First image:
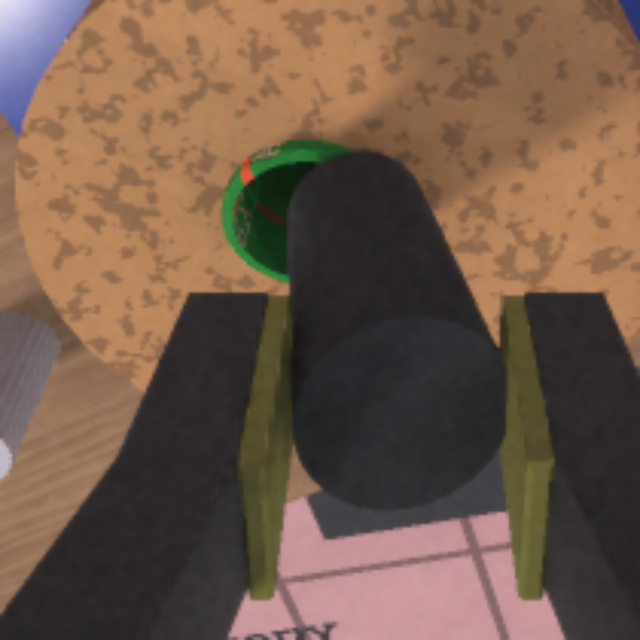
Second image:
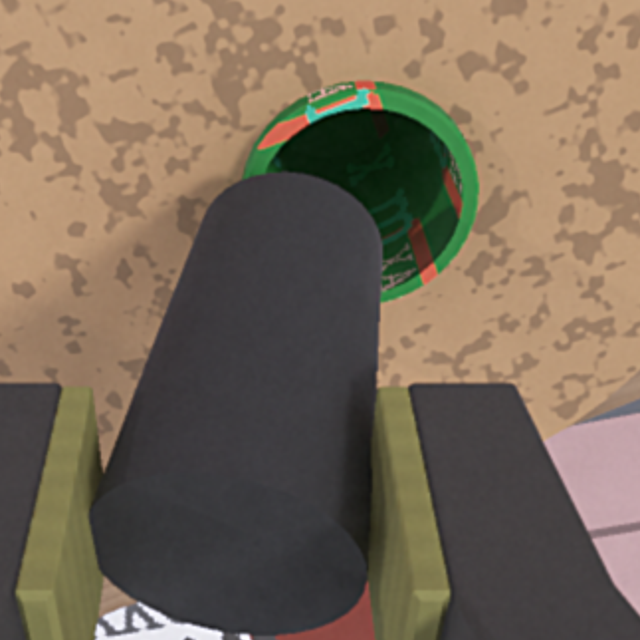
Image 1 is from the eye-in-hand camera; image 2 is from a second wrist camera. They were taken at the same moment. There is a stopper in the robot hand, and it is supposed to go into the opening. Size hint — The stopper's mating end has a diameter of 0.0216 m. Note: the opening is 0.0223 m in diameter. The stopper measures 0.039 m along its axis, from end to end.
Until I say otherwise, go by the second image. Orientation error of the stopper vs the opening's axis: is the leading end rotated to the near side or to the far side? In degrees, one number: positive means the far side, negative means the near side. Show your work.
Leading end at [289, 249]
30 mm back along its center line: [243, 469]
If it were straight, that would be at [304, 425]
The difference has a component of 42.1 px to the far side
At about 9.17 px/mm, that's 42.1 / 9.17 = 4.6 mm
Its tail end leans asin(4.6 / 30) = 9° that way, so its leading end points to the near side
=> -9
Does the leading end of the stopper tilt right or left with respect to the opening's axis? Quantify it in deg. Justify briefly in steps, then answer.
Leading end at [289, 249]
30 mm back along its center line: [243, 469]
If it were straight, that would be at [304, 425]
The difference has a component of 70.5 px left
At about 11.82 px/mm, that's 70.5 / 11.82 = 6.0 mm
Its tail end leans asin(6.0 / 30) = 12° that way, so its leading end points right
=> right, 12°
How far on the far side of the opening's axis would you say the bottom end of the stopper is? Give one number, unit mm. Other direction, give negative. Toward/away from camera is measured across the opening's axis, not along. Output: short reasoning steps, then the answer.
The second image: leading end at [289, 249], opening at [359, 207]
The first image: leading end at [357, 214], opening at [307, 222]
Let g be the gap along the axis, d the offset away from the second image's camera, and s the offset to the right in the second image
s ≈ -8.1 mm
In the second image it looks 2.6 mm out along the axis: 0.45 g + 0.89 d + 0.08 s = 2.6
In the first image it looks -1.8 mm out along the axis: 0.67 g - 0.7 d + 0.24 s = -1.8
Solving: g = 2.6 mm, d = 2.3 mm
=> 2.3
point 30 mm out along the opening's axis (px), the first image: [283, 399]
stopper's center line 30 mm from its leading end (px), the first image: [390, 354]
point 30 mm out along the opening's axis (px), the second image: [396, 369]
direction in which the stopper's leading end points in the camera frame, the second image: [0.17, -0.70, 0.69]
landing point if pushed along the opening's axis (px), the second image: [288, 238]
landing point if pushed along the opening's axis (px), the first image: [357, 202]
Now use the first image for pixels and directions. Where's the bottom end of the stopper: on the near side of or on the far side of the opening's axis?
near side
